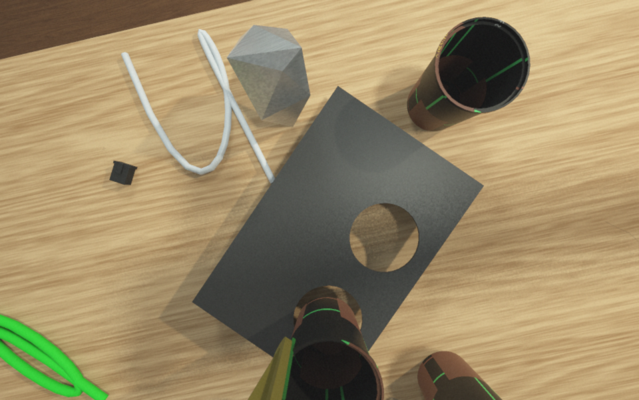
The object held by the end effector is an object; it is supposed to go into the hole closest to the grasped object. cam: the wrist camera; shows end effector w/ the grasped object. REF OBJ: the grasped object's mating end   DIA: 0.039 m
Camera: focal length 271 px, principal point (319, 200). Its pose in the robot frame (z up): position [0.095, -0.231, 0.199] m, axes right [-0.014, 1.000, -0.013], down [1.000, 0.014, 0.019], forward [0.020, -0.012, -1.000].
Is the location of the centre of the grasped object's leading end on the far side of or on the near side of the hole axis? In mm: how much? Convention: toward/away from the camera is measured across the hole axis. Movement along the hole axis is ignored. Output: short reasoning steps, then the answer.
Tip at (326, 325), hole at (327, 320)
Gap along the axis ≈ 0.2 mm
Pushed straight in, it lands at (326, 325)
Its miss has a component of 5.5 px to the far side
Scale that way ≈ 1.52 px/mm
Offset = 5.5 / 1.52 = 3.6 mm
=> 3.6 mm to the far side
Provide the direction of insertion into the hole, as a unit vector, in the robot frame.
[0.00, 0.00, -1.00]
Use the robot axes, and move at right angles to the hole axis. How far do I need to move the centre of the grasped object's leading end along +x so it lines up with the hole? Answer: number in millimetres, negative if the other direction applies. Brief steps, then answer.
Move right ≈ 0.9 mm, along [-0.05, 1.00, 0.00]
Move to the far side ≈ -3.6 mm, along [1.00, 0.05, 0.00]
x: 0.9 × -0.05 + -3.6 × 1.0 = -3.6 mm
=> -3.6
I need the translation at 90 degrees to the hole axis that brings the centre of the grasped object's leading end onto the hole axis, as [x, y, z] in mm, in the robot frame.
[-3.7, 0.8, 0.0]
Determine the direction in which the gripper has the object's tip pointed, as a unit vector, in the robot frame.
[0.00, 0.00, -1.00]
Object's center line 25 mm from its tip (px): (327, 347)
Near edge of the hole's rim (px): (326, 285)
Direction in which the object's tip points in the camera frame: [0.01, -0.02, 1.00]
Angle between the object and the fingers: 1°
